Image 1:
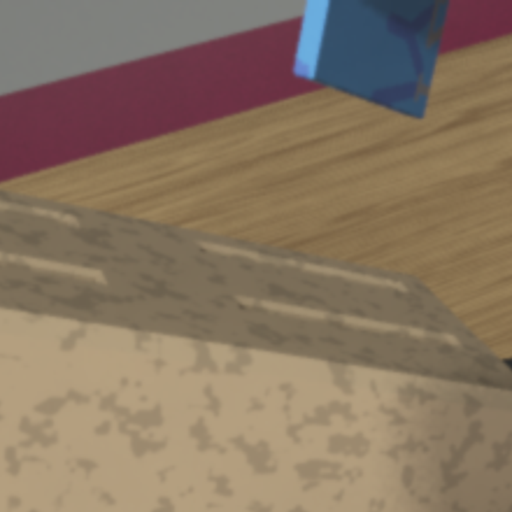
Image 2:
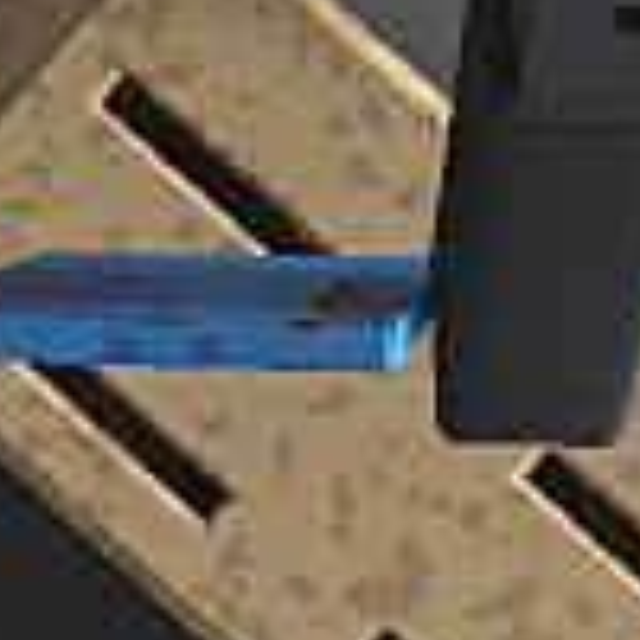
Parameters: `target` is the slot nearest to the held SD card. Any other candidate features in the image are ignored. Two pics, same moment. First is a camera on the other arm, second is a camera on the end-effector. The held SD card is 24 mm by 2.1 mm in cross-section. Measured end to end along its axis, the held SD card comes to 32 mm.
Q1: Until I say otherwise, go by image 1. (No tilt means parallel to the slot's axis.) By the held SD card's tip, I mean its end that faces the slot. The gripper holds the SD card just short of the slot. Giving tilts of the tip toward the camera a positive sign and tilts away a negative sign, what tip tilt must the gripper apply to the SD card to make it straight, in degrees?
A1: -10°
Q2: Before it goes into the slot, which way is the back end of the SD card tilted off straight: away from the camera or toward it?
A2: The back end is tilted 10° away from the camera.
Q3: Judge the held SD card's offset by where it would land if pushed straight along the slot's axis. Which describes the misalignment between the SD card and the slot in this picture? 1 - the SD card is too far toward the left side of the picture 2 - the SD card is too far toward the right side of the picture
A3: 1
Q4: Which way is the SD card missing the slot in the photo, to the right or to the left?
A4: It's missing it to the left.
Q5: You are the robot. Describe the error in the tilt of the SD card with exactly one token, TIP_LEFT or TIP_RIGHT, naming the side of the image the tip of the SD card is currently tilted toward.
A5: TIP_RIGHT
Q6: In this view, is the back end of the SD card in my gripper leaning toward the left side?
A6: Yes
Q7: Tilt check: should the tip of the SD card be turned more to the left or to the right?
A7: left
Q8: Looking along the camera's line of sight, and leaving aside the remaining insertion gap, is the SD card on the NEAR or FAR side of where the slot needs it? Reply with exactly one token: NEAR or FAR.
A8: FAR
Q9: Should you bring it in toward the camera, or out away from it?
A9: In toward the camera
